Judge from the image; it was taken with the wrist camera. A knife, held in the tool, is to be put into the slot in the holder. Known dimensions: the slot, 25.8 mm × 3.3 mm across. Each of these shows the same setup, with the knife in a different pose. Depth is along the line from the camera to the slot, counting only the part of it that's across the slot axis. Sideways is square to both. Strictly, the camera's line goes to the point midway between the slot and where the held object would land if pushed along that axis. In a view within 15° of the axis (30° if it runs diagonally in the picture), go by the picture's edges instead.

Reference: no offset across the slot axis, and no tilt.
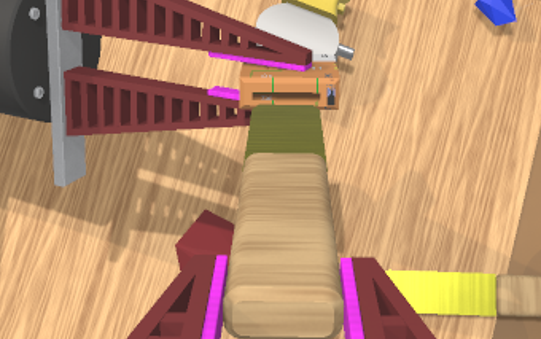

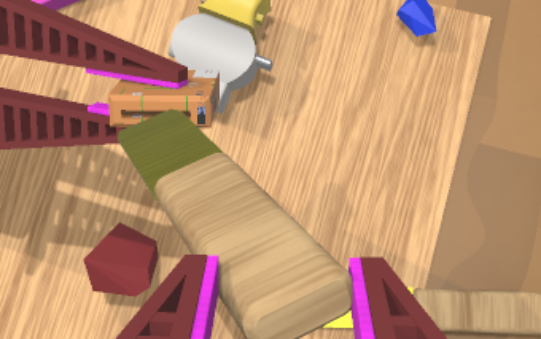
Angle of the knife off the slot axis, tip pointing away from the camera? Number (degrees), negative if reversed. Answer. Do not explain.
+12
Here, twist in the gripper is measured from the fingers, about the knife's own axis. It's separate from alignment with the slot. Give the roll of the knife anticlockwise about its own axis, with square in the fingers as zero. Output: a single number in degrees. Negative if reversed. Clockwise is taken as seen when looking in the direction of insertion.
+19
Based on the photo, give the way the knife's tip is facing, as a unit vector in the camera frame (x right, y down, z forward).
[-0.34, -0.32, 0.89]

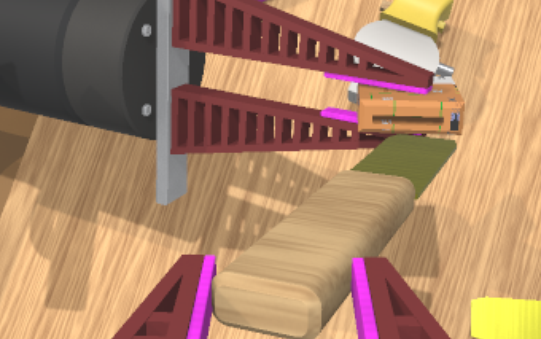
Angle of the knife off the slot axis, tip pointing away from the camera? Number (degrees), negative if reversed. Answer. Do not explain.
+9
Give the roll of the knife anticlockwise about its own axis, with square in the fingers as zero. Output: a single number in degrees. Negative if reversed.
-1
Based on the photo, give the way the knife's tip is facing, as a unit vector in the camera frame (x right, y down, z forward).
[0.38, -0.27, 0.88]

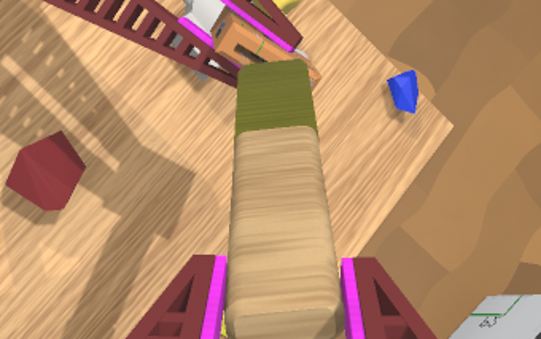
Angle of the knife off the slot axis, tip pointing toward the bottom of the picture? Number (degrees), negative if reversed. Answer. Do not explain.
-7
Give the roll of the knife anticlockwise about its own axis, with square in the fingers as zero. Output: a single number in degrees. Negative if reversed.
+7
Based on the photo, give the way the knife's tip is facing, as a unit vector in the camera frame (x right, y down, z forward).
[-0.01, -0.47, 0.88]

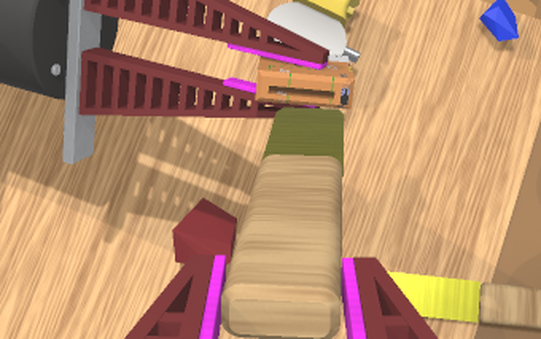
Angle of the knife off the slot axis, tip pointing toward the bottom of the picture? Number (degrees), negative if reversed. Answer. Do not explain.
+1
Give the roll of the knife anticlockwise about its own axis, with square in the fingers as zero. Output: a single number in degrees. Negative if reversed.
0
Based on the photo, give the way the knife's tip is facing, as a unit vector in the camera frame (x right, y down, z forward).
[0.09, -0.35, 0.93]
